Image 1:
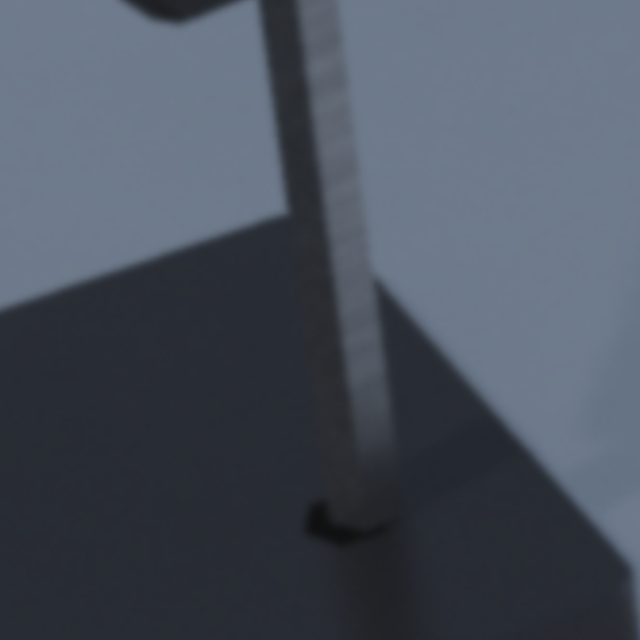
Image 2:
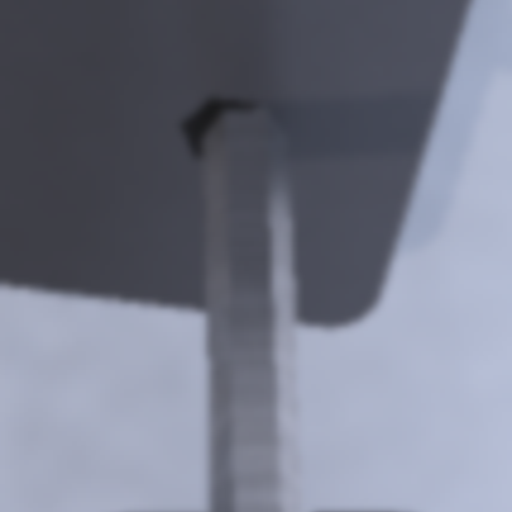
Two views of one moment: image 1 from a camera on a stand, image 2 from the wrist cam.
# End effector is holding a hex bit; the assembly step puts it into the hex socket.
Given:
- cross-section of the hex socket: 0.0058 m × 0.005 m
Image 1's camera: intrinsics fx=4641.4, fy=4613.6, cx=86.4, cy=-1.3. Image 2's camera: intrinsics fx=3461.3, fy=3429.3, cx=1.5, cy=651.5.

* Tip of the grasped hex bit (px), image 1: (365, 509)
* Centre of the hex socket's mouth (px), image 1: (347, 518)
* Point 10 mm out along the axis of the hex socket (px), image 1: (327, 384)
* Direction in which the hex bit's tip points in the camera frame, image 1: [0.14, 0.85, 0.50]
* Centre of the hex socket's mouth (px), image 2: (225, 131)
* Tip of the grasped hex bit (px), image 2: (245, 135)
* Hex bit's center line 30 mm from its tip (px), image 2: (254, 476)
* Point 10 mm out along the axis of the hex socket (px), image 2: (226, 236)
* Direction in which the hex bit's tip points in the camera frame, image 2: [0.03, -0.74, 0.67]
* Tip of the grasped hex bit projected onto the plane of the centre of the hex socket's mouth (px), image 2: (245, 133)
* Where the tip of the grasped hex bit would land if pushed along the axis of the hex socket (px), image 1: (365, 511)
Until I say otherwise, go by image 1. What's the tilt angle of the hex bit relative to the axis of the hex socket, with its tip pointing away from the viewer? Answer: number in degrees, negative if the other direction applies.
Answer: 0.2
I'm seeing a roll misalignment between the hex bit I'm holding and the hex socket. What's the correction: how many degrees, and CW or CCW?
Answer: 9.9° CW
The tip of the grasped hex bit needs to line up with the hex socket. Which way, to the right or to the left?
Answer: Left
